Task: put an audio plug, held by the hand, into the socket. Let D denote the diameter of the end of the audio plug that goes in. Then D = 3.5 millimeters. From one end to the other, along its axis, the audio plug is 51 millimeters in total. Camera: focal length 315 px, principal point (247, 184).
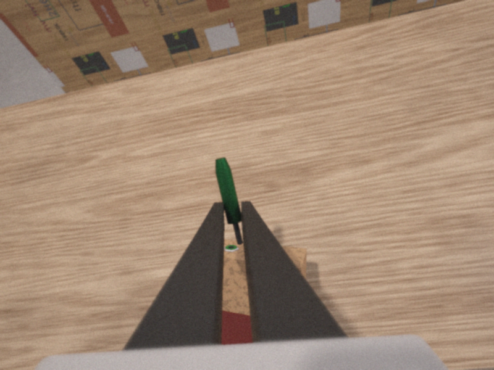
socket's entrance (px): (231, 247)
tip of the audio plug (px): (240, 244)
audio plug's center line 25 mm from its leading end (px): (230, 203)
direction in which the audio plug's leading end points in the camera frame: [0.21, 0.96, 0.21]
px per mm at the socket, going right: 1.6
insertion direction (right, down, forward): [0.02, 0.97, 0.24]
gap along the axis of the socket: 10 mm
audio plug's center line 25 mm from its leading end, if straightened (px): (239, 202)
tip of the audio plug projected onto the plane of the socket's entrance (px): (240, 260)
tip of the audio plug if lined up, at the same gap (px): (230, 232)

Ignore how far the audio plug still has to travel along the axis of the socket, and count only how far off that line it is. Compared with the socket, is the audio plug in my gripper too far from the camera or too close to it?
It's too close to the camera.

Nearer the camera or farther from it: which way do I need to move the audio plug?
Farther from it.

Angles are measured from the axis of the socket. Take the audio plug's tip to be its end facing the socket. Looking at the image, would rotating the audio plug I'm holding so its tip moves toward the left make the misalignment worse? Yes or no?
No

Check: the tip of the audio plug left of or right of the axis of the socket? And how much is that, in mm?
6 mm right

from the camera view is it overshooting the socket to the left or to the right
to the right

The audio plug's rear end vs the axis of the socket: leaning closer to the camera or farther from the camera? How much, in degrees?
2.3 degrees farther

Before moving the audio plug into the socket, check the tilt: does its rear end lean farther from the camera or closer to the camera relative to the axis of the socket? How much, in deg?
2.3 degrees farther
